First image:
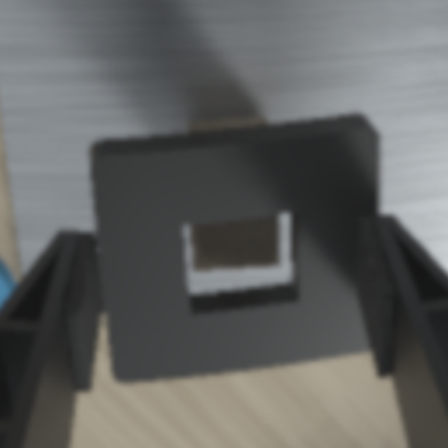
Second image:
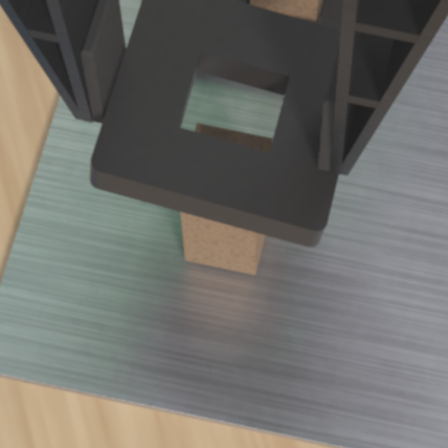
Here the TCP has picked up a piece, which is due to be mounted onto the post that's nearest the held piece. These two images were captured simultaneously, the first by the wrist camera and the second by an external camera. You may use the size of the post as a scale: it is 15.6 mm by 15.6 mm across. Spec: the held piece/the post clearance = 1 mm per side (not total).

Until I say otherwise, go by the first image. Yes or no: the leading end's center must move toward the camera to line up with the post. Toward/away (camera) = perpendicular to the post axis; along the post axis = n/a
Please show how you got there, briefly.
The first image: leading end at x=236, y=245, post at x=235, y=238
The second image: leading end at x=230, y=120, post at x=225, y=160
Let g be the gap along the axis, d the offset away from the first image's camera, and s the offset to the right in the first image
s ≈ 0.1 mm
In the first image it looks 1.1 mm out along the axis: 0.55 g + 0.84 d = 1.1
In the second image it looks 7.6 mm out along the axis: 0.5 g - 0.84 d - 0.21 s = 7.6
Solving: g = 8.3 mm, d = -4.1 mm
Answer: No
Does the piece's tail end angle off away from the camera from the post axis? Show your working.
If it were straight, the piece would be seen about 34° from end-on
It's seen about 32° from end-on
Its tail end leans 34 - 32 = 2° toward the camera, so its leading end points away from the camera
Answer: No
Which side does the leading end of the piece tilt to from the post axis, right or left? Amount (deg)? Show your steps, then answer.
Leading end at x=236, y=245
10 mm back along its center line: x=247, y=275
If it were straight, that would be at x=238, y=278
The difference has a component of 8.4 px right
At about 6.53 px/mm, that's 8.4 / 6.53 = 1.3 mm
Its tail end leans asin(1.3 / 10) = 7° that way, so its leading end points left
Answer: Left, 7°
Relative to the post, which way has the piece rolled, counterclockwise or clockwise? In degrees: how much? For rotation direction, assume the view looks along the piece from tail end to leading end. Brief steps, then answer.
Across its leading end, its midline runs from x=98, y=258 to x=369, y=226
Matched to the post, that would run from x=98, y=258 to x=369, y=225
So it's rolled about 0°
Answer: 0°
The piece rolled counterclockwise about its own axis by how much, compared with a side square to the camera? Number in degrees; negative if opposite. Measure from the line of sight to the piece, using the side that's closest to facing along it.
-13
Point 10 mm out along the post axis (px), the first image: x=237, y=270
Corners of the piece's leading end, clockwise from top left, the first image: x=86, y=138, x=368, y=109, x=369, y=329, x=110, y=362
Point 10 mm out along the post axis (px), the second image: x=225, y=134
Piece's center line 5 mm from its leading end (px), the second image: x=233, y=106
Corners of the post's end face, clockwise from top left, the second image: x=201, y=126, x=265, y=138, x=251, y=196, x=185, y=182
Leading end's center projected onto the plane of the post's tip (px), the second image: x=231, y=142
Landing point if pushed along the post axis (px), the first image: x=234, y=219
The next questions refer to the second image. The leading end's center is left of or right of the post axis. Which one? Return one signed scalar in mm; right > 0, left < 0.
1.1
